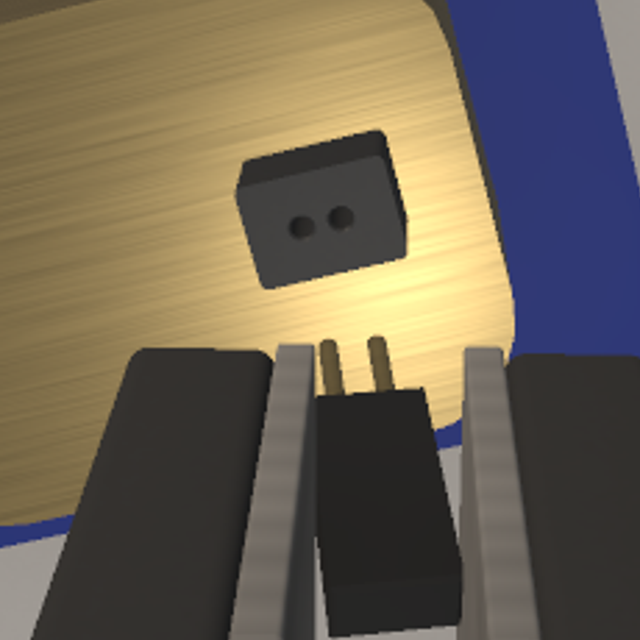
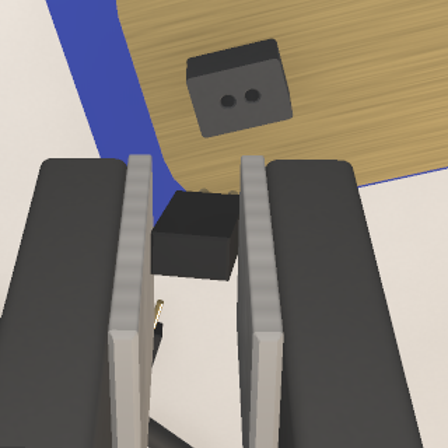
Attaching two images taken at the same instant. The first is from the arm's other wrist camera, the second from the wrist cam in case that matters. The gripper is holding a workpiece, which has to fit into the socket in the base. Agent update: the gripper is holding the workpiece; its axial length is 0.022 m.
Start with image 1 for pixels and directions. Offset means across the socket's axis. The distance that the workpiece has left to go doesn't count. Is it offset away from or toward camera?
Toward
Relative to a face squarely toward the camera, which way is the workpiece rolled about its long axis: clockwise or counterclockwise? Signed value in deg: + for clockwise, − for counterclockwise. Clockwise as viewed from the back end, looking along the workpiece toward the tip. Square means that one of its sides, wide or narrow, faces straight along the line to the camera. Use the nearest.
+8
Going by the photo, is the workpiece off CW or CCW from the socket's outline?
It's off 15° CW.
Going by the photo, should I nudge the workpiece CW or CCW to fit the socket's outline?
Nudge it 15° CCW.
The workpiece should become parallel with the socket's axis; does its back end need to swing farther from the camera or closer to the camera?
closer
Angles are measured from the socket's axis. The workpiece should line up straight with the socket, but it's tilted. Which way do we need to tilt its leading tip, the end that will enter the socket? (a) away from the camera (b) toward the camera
a
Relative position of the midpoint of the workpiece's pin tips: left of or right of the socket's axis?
right
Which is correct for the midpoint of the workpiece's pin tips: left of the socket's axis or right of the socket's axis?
right
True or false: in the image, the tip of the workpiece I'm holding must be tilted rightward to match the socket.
True
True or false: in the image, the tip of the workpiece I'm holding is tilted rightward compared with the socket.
False
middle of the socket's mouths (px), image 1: [321, 223]
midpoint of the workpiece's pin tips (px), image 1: [352, 343]
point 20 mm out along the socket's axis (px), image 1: [307, 332]
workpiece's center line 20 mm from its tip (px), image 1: [392, 579]
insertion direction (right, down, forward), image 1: [0.01, -0.22, 0.97]
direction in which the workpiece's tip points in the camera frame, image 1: [-0.14, -0.49, 0.86]
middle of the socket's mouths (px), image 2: [239, 99]
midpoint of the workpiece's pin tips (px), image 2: [218, 194]
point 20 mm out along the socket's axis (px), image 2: [245, 174]
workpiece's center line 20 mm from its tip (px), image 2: [192, 250]
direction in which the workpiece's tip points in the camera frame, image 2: [0.18, -0.15, 0.97]
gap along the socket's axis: 23 mm
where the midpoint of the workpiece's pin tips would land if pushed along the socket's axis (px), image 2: [215, 104]
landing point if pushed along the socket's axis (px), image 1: [360, 215]
